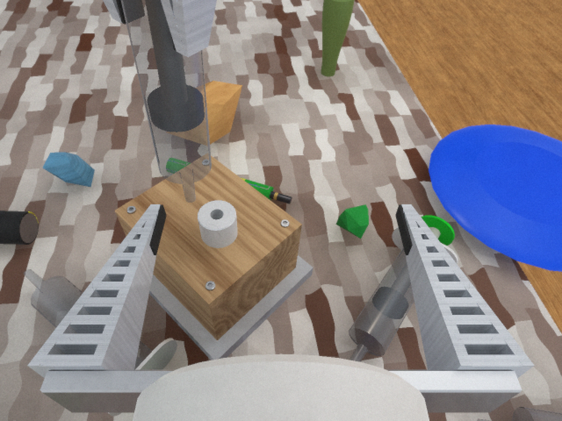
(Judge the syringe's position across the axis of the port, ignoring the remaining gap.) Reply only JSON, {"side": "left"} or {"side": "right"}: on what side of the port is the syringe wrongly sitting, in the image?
{"side": "left"}
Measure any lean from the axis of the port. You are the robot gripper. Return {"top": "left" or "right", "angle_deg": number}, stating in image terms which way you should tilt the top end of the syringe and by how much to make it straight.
{"top": "left", "angle_deg": 2}
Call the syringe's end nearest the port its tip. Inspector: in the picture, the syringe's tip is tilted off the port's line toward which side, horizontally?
Left
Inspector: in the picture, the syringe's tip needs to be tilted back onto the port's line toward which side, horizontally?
Right
